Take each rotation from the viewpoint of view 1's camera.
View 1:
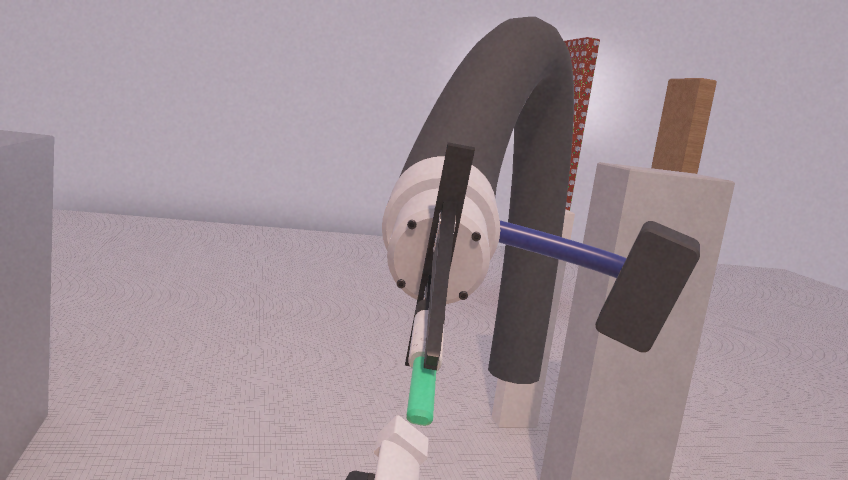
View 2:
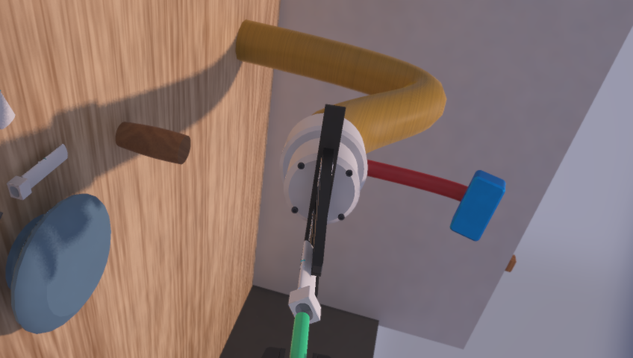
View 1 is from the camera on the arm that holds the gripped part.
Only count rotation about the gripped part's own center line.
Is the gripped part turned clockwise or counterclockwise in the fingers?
clockwise
